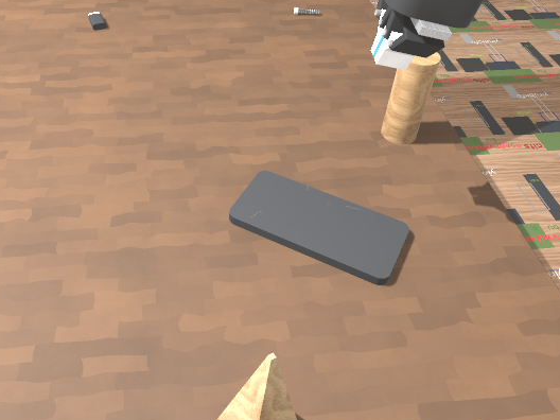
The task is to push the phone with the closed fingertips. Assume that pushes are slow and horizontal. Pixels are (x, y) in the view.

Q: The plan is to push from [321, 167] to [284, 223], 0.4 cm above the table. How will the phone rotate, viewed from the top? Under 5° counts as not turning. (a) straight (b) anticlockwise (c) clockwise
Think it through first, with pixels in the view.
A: In the view, it goes mostly down.
The center of mass is at [317, 223].
The push's line passes left of the center of mass.
Pushing down, left of the center of mass, turns it counterclockwise.
Answer: b
